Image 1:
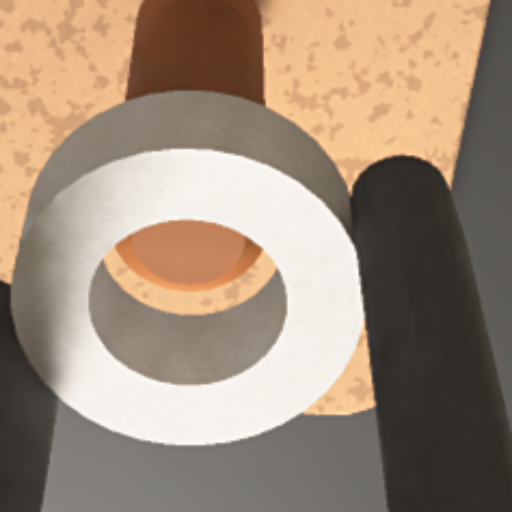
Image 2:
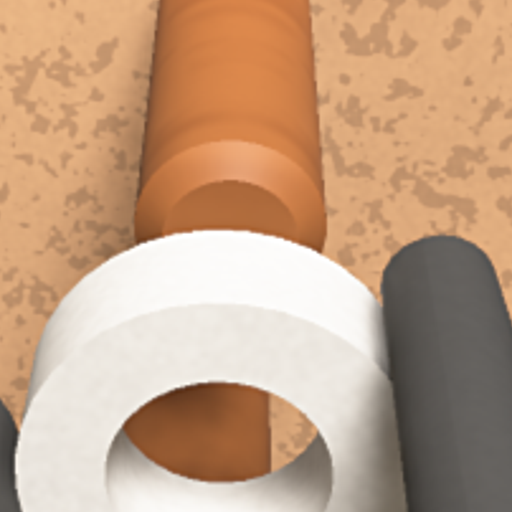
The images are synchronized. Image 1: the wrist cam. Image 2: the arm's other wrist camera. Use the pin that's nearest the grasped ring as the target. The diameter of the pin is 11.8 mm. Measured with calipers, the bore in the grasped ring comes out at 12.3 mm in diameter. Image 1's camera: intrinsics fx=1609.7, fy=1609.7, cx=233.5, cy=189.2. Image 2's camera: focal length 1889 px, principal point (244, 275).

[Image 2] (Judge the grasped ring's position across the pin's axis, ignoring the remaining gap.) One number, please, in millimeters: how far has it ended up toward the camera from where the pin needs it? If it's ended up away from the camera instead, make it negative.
-5.3 mm
